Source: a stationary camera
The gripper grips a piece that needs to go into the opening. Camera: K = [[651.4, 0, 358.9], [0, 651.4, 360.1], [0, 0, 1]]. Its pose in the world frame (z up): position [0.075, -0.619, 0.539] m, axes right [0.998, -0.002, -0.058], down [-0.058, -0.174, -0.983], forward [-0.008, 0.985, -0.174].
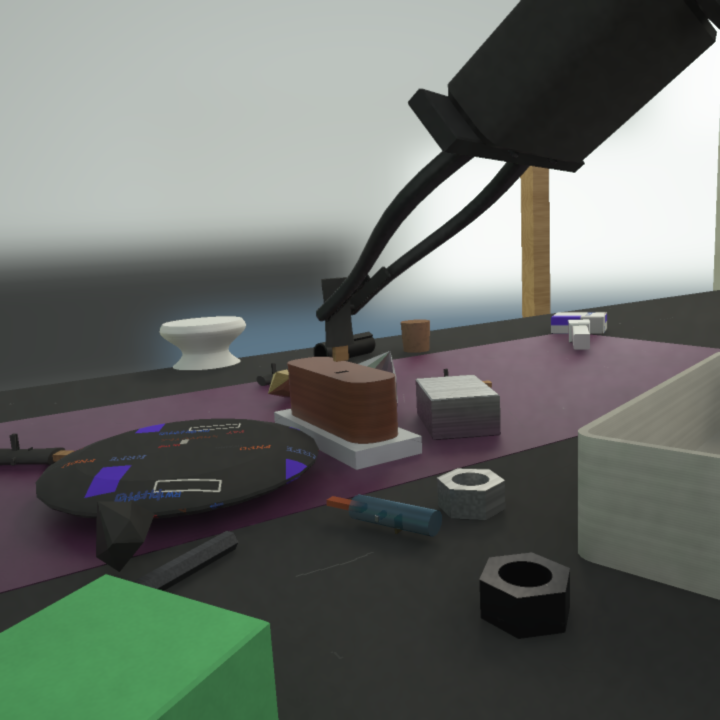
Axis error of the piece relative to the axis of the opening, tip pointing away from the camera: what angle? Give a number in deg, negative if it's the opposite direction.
0.0
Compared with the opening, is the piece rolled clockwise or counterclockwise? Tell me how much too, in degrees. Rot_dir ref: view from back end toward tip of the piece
Can't tell exactly from this view: somewhere between 9.0 degrees clockwise and 24.0 degrees counterclockwise. A closer look or another angle would help.
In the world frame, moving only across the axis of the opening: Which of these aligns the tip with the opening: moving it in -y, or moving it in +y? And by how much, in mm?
Unclear from this view: probably between 8.0 mm -y and 2.0 mm +y. A closer look or another angle would help.
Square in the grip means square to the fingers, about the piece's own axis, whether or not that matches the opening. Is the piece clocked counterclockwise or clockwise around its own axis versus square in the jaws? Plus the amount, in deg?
Unclear from this view: somewhere between 43.0 degrees clockwise and 10.0 degrees clockwise. I'd look again from closer, or from another side.
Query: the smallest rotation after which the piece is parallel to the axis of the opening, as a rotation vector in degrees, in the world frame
[0, 0, 0]
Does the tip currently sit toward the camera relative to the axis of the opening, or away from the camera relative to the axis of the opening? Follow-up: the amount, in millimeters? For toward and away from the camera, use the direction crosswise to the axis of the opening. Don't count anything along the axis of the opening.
Can't tell exactly from this view: probably between 8.0 mm toward and 2.0 mm away. I'd look again from closer, or from another side.
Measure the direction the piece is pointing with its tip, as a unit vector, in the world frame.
[0.00, 0.00, -1.00]
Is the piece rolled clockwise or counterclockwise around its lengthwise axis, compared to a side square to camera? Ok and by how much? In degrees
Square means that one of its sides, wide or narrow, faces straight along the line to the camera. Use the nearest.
Can't tell exactly from this view: somewhere between 0.0 degrees and 34.0 degrees counterclockwise. A closer look or another angle would help.
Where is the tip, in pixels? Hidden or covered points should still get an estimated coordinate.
(340, 360)
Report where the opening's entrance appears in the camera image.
(341, 372)
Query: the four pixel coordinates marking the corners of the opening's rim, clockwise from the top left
(333, 372), (346, 370), (349, 371), (336, 373)
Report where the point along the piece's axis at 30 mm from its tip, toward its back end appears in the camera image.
(336, 292)
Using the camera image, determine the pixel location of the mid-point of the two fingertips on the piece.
(334, 315)
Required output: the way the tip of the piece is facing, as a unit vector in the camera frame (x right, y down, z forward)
[0.06, 0.98, 0.17]
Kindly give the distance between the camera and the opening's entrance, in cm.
29.0 cm
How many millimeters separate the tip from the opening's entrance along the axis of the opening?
5.1 mm
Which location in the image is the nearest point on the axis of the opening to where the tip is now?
(340, 360)
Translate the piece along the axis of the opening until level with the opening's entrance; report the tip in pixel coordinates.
(341, 372)
